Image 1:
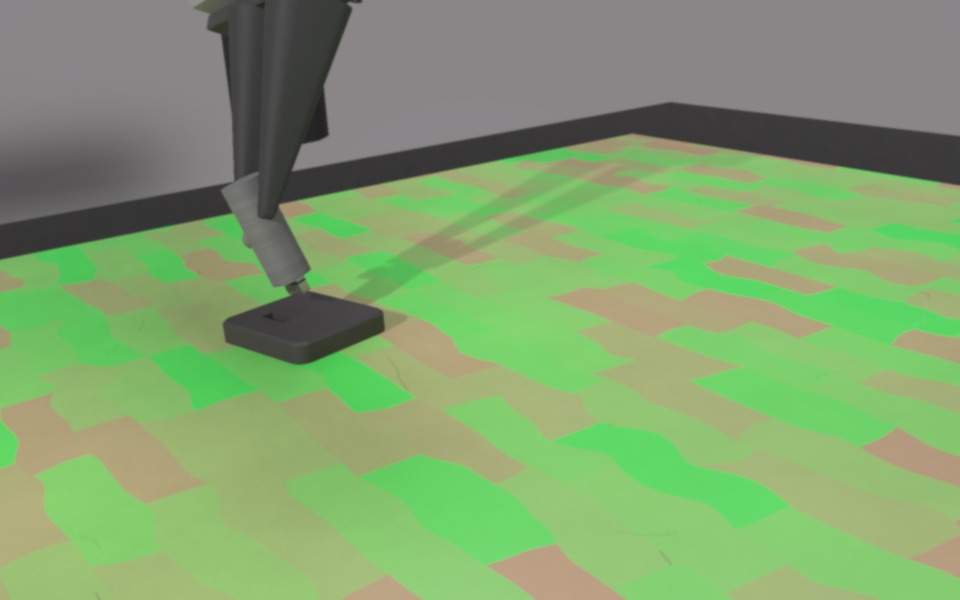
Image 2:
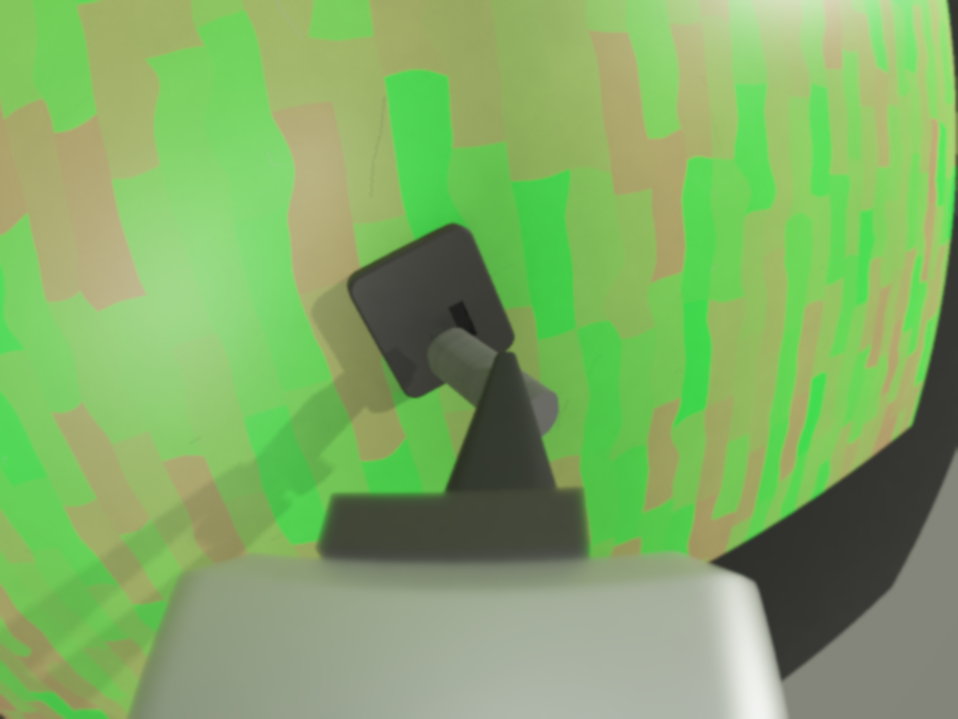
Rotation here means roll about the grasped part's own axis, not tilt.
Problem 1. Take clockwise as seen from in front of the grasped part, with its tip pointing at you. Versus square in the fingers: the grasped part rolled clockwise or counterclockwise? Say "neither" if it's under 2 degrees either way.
clockwise
